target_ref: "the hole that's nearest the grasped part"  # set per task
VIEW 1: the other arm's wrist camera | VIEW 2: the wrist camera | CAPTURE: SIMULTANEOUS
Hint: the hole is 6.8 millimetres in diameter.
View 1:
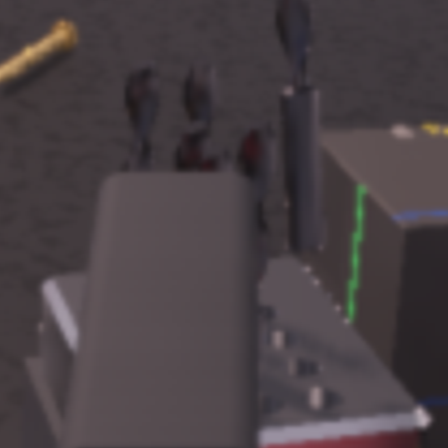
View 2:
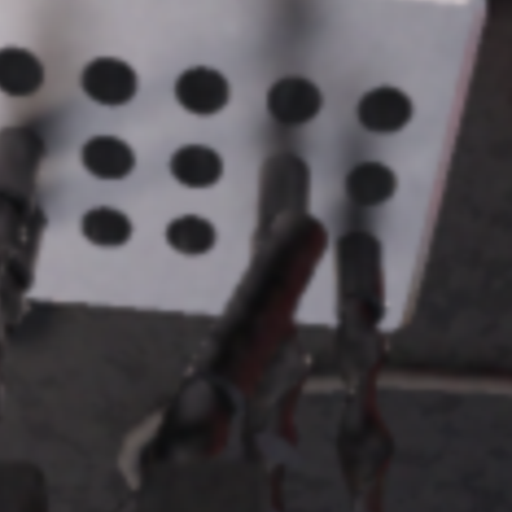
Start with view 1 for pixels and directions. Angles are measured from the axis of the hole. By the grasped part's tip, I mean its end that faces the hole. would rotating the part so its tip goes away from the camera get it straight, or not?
yes
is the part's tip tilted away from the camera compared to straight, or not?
no
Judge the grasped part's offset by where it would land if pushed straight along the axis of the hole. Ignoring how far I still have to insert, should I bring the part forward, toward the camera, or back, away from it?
I should bring it back.
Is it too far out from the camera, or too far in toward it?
Too far in toward the camera, 1.5 mm.
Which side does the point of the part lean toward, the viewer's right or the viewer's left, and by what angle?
The viewer's right, 7°
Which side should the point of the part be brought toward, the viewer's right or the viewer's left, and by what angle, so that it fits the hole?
The viewer's left, 7°
